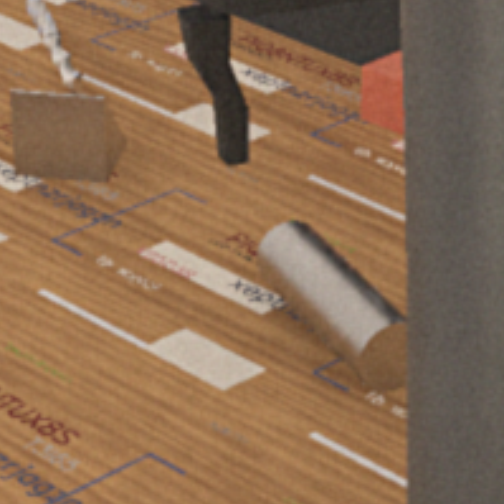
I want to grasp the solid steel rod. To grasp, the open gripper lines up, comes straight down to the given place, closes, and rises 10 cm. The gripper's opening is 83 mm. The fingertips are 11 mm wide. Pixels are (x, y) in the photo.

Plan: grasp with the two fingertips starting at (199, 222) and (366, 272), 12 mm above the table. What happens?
A finger catches its edge, and pushes it aside.
